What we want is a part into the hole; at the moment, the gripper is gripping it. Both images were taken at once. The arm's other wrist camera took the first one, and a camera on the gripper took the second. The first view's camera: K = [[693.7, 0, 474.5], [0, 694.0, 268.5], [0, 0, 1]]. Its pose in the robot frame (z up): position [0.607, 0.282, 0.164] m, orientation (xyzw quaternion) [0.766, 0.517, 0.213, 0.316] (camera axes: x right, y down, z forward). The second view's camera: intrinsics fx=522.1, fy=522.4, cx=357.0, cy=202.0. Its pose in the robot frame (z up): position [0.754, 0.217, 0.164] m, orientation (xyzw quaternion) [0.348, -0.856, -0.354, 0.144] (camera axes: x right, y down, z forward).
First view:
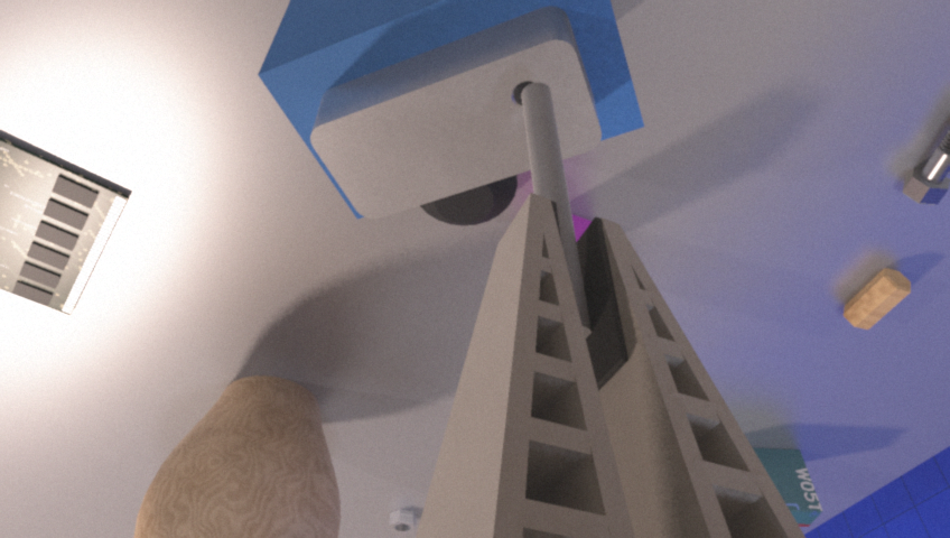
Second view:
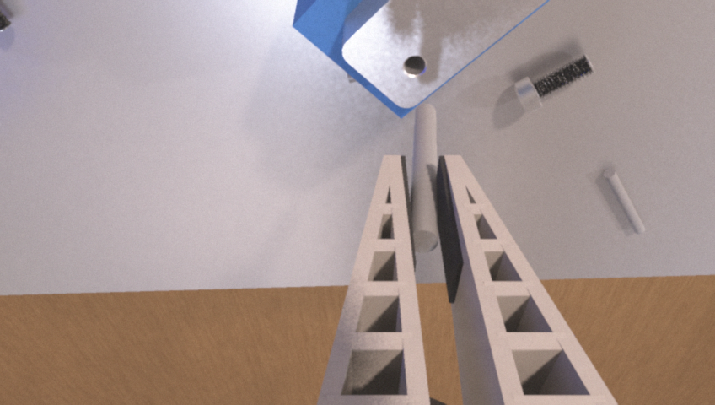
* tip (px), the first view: (536,94)
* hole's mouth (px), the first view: (527,95)
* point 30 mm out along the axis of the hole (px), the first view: (536,178)
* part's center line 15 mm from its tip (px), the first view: (544,147)
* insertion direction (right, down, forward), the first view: [0.00, -0.71, 0.71]
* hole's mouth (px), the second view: (414,66)
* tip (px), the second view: (425,113)
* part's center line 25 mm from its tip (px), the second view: (424,160)
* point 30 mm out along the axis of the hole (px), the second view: (424,128)
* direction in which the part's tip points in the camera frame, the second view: [0.11, -0.60, 0.79]
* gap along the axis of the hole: 12.8 mm
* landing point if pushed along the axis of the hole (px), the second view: (421,88)
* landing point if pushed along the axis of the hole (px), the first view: (532,62)
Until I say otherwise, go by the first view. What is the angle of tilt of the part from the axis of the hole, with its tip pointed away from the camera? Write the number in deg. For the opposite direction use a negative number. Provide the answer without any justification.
-10
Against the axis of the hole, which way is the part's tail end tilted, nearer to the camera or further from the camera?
further
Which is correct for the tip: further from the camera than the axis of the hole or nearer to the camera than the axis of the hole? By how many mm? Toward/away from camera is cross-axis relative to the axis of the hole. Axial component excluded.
7.7 mm nearer
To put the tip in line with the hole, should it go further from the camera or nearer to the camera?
further
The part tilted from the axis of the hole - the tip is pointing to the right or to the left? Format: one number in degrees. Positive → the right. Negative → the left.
-1
